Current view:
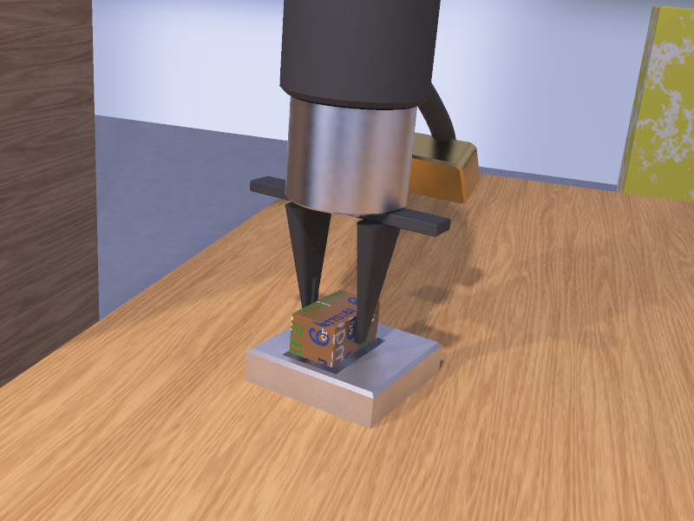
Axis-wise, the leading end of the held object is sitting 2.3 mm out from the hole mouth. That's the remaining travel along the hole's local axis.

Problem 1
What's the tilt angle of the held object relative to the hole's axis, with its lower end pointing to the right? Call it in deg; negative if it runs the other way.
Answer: 0
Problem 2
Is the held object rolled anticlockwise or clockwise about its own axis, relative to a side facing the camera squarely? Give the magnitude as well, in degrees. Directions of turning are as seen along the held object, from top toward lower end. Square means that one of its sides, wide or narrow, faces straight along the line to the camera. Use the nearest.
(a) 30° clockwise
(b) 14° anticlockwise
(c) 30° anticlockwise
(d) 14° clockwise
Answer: a
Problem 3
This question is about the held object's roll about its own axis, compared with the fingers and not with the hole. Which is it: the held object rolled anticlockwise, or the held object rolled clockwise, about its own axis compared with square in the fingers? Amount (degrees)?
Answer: 0°
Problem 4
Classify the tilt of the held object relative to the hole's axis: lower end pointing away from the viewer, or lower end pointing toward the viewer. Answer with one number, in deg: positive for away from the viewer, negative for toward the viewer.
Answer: 0
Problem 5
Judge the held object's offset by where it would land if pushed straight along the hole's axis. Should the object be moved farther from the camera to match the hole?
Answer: Yes
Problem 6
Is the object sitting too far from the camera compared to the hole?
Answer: No
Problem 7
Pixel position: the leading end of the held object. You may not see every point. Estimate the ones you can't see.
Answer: [334, 345]
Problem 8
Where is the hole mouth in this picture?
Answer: [335, 347]
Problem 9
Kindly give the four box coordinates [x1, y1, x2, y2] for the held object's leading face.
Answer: [289, 325, 376, 368]
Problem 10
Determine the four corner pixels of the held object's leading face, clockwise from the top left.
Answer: [289, 352], [335, 325], [376, 339], [331, 368]
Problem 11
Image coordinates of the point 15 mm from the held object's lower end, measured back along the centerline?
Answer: [336, 320]
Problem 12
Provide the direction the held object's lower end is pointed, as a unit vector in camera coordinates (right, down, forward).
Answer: [-0.08, 0.94, 0.33]
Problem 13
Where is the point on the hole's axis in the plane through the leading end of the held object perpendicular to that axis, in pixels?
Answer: [336, 343]
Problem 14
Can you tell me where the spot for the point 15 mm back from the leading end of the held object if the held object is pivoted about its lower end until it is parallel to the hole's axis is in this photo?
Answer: [336, 320]
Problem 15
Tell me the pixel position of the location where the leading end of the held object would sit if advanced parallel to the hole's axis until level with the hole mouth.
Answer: [333, 349]
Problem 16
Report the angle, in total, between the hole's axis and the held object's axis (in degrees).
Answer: 0°
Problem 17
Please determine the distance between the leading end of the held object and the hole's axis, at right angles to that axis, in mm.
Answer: 3 mm
